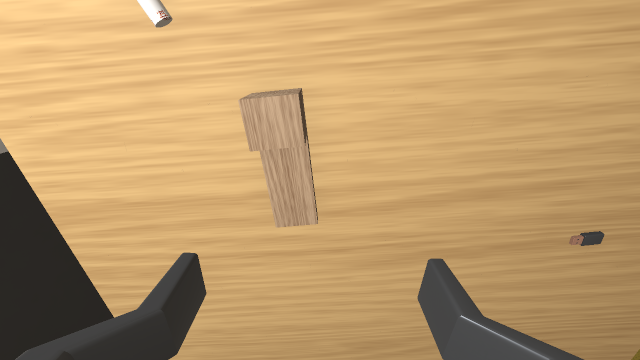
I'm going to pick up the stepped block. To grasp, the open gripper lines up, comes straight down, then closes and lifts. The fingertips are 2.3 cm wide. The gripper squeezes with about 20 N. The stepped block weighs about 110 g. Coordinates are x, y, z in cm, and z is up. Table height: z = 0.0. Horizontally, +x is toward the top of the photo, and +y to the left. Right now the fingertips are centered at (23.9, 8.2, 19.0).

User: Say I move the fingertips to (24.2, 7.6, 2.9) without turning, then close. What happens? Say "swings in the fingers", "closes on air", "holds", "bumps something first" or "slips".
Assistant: bumps something first
